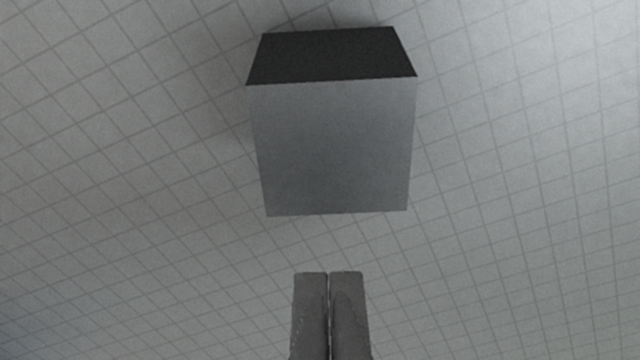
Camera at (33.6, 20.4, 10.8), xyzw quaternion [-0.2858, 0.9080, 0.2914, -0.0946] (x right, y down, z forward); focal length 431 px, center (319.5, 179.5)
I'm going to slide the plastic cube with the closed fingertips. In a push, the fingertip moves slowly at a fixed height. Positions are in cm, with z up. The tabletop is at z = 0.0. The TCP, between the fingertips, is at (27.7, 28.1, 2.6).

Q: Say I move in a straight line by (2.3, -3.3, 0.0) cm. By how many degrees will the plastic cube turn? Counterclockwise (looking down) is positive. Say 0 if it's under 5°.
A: 0

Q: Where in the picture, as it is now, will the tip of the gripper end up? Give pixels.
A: (332, 172)

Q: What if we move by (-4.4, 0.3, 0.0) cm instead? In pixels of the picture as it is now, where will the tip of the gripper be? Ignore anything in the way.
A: (432, 343)

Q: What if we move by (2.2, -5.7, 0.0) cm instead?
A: (404, 97)

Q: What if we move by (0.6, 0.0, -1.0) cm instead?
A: (310, 253)

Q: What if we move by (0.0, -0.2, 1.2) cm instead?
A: (333, 319)

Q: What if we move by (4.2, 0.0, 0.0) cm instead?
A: (192, 224)

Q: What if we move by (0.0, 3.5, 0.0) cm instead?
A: (265, 346)
